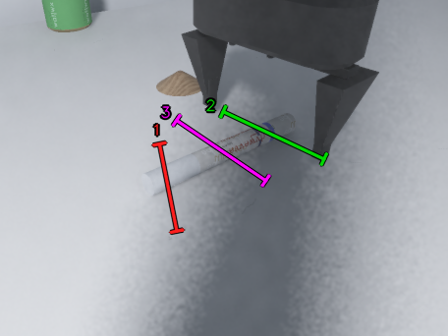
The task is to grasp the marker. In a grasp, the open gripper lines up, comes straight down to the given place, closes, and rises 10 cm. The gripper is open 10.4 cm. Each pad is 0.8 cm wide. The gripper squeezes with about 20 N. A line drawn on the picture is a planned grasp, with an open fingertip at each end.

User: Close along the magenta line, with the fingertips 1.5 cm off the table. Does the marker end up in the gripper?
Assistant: No
